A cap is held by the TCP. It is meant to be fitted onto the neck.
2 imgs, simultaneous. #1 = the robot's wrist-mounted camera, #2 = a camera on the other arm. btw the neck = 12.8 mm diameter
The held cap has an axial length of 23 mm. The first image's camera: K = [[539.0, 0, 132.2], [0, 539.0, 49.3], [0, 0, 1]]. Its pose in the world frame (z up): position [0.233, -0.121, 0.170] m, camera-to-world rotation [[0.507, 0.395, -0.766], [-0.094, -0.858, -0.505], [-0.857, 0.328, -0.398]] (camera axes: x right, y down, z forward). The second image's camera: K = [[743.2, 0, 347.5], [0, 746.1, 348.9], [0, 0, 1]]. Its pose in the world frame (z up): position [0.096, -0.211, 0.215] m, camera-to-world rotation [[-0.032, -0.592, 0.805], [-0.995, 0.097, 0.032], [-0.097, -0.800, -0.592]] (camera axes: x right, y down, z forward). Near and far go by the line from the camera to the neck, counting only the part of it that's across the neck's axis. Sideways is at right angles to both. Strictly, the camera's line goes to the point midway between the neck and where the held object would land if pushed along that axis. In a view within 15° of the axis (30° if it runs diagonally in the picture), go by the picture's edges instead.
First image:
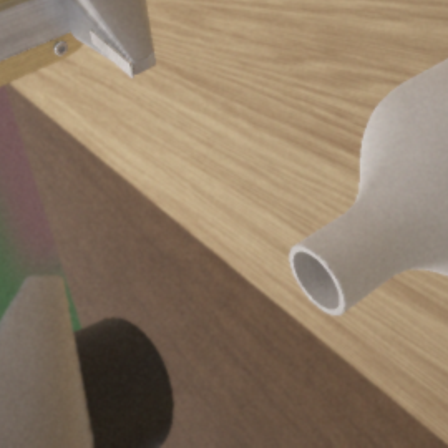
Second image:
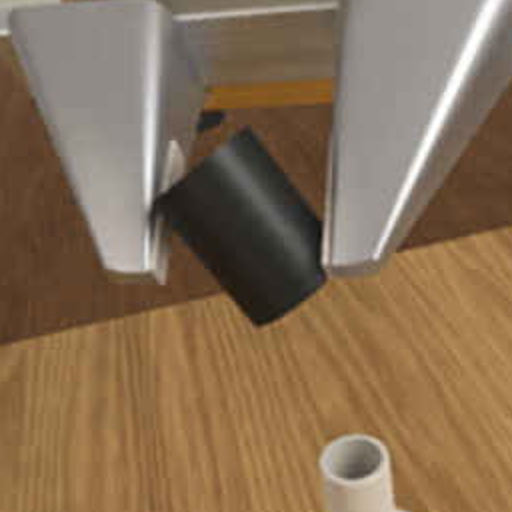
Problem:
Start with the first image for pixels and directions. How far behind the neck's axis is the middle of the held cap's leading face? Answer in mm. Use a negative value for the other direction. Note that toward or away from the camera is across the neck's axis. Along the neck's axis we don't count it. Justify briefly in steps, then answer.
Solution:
The first image: leading end at [125, 383], neck at [315, 280]
The second image: leading end at [299, 289], neck at [353, 458]
Let g be the gap along the axis, d the offset away from the first image's camera, and s the offset downward in the first image
s ≈ -3.0 mm
In the first image it looks 30.8 mm out along the axis: 0.88 g + 0.48 d + 0.01 s = 30.8
In the second image it looks -4.8 mm across the axis (right is positive): 0.87 d + 0.49 s = -4.8
Solving: g = 37.1 mm, d = -3.8 mm
So: -3.8
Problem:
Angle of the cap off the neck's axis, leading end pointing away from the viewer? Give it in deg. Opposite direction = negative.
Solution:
34
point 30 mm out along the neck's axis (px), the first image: [172, 378]
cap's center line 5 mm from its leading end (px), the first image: [100, 397]
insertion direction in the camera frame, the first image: [0.86, -0.33, 0.40]
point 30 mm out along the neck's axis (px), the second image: [336, 322]
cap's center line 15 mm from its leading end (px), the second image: [236, 210]
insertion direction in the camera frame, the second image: [0.10, 0.80, 0.59]
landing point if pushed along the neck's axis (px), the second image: [327, 464]
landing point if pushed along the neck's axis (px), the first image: [313, 258]
